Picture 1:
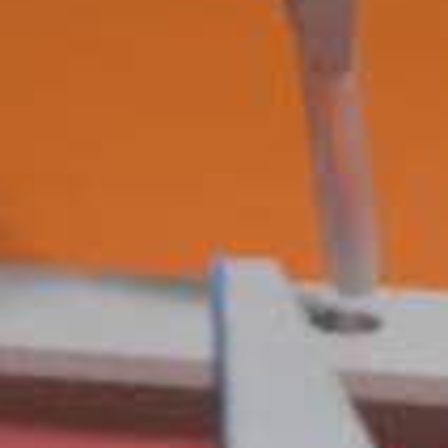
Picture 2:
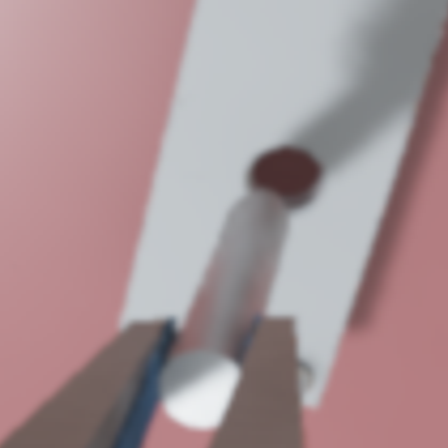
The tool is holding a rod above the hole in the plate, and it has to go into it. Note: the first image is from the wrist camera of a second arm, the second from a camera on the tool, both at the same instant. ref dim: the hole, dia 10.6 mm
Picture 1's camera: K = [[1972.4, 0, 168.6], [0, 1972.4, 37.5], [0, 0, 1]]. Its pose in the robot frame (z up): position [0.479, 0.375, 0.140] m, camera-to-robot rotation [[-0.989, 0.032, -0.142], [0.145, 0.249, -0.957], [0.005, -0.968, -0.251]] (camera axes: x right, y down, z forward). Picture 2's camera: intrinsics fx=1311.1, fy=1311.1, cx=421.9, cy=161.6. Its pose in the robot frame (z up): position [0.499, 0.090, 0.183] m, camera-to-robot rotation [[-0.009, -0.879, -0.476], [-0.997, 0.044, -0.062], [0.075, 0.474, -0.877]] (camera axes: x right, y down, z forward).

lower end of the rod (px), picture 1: (355, 289)
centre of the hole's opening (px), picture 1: (345, 319)
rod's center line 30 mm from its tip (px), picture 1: (333, 109)
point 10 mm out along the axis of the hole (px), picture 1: (347, 258)
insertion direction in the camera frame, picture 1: [0.00, 0.97, 0.25]
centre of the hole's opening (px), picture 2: (285, 181)
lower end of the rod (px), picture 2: (263, 208)
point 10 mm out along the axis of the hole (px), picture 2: (284, 218)
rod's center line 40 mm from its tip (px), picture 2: (216, 344)
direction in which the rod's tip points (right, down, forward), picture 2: [0.01, -0.33, 0.94]
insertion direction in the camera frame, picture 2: [-0.08, -0.47, 0.88]
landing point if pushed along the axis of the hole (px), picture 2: (264, 186)
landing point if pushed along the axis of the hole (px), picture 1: (354, 327)
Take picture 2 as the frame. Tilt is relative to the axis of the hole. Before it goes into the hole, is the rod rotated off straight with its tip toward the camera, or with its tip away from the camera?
It's rotated with its tip away from the camera.
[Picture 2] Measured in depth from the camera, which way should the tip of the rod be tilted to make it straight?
Toward the camera
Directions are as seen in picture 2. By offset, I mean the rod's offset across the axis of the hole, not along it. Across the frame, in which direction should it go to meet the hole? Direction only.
right
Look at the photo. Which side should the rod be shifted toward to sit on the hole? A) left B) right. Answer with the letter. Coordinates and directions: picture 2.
B
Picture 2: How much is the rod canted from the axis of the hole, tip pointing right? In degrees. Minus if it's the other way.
6
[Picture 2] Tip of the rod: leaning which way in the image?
Right
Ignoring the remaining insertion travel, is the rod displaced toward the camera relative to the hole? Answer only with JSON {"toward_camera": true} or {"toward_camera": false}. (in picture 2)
{"toward_camera": false}
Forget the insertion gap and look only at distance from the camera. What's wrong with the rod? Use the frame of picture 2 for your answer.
Too far from the camera.
